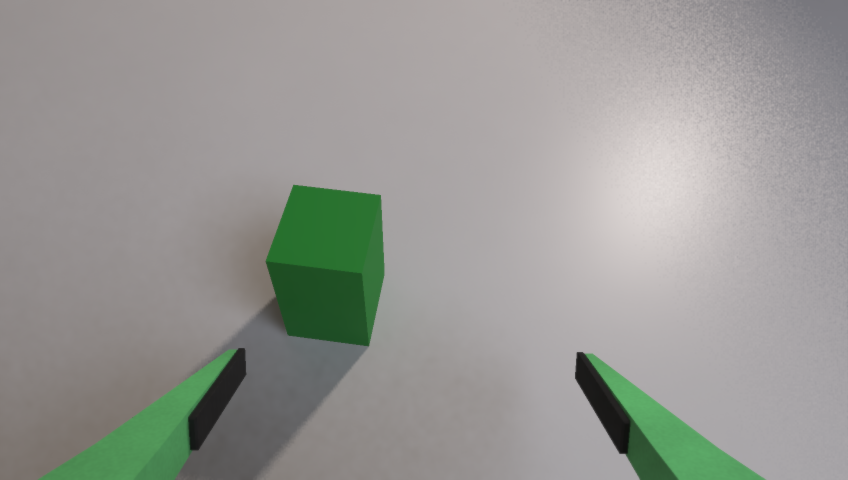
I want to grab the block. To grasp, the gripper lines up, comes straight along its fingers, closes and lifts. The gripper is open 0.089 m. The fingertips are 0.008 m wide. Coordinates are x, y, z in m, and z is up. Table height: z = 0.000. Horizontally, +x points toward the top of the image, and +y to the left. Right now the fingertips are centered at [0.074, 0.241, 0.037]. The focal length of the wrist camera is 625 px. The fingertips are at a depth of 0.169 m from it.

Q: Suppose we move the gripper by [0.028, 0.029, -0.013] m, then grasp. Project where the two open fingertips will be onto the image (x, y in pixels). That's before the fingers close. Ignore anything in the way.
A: [178, 297] and [462, 300]

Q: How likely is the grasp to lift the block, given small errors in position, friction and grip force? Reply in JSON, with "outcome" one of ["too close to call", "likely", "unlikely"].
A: {"outcome": "too close to call"}
